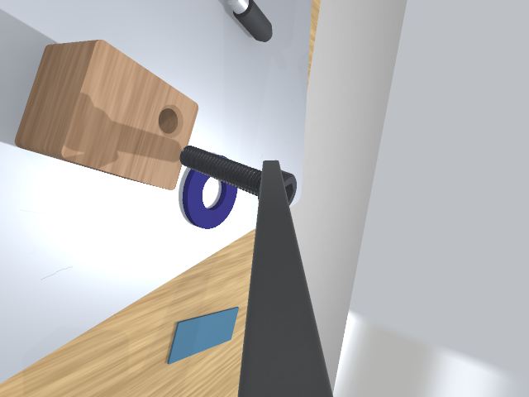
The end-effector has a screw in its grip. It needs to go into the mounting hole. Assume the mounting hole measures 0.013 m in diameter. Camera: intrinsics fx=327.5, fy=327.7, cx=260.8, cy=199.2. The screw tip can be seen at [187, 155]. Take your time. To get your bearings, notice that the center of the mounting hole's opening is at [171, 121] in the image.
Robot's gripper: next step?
Swing the screw's back end 8° toward the top of the picture, pivoting on its leading end. Move the screw 16.5 mm toward the top of the picture and 8.6 mm nearer to the camera. Then guide it straight in.

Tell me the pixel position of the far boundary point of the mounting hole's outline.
[180, 123]

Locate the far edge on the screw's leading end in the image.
[195, 156]

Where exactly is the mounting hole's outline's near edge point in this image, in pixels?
[161, 119]

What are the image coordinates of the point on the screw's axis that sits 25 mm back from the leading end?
[222, 169]

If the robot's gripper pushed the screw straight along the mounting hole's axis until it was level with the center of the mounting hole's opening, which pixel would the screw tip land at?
[180, 154]

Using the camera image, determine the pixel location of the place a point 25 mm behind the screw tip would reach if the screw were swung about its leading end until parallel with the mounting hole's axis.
[223, 161]
